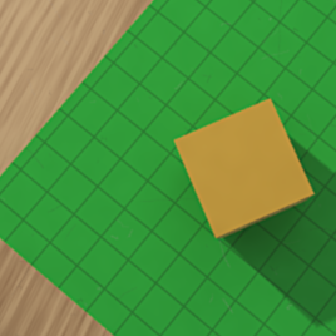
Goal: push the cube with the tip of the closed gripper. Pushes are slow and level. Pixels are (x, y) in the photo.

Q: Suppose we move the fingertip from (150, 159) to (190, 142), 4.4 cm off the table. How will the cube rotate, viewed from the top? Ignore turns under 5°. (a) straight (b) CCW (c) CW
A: c
